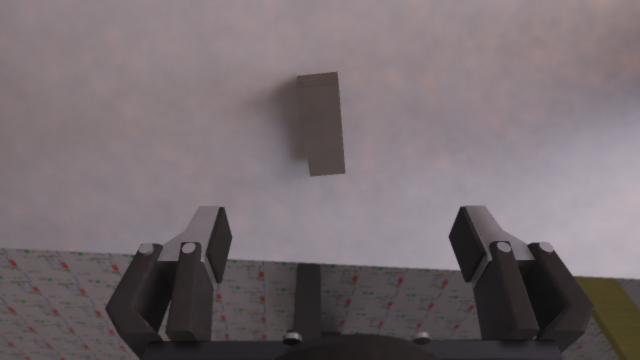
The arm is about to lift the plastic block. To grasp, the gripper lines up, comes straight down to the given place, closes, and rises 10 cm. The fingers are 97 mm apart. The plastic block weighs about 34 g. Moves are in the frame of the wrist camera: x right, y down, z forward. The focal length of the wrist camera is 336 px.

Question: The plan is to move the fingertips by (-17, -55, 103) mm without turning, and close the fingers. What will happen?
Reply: It's held firmly, and lifts cleanly.
